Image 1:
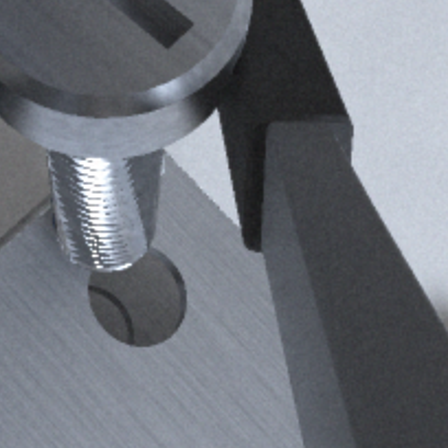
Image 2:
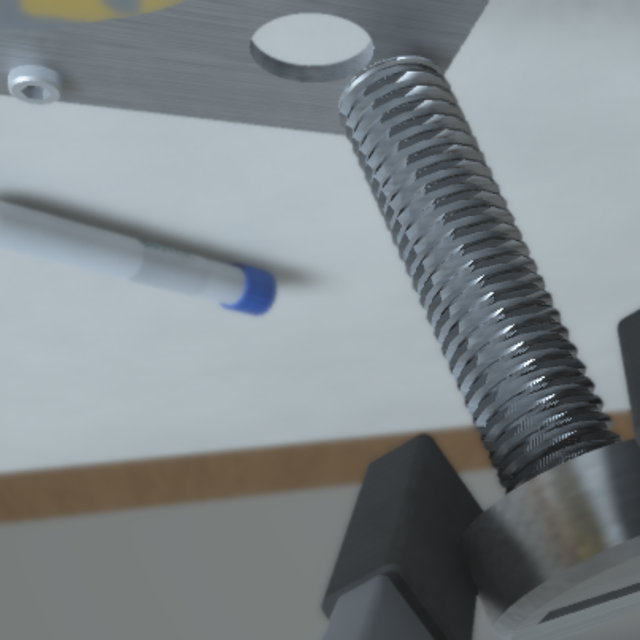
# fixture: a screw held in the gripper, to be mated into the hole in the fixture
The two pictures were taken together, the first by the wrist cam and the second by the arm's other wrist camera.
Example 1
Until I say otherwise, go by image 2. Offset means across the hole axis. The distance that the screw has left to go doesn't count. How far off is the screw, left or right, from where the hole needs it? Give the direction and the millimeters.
10.1 mm right
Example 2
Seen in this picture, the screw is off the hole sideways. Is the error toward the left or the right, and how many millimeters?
Toward the right, 10.1 mm
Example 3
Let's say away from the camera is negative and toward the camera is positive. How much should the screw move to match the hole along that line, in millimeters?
+5.2 mm
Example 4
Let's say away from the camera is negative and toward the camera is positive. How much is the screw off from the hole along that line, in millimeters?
-5.2 mm
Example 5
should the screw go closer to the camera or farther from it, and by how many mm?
closer to the camera, 5.2 mm
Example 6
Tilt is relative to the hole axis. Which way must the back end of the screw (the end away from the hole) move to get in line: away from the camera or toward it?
Away from the camera
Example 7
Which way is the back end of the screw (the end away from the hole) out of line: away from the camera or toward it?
Toward it
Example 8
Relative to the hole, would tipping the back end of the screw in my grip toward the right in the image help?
No
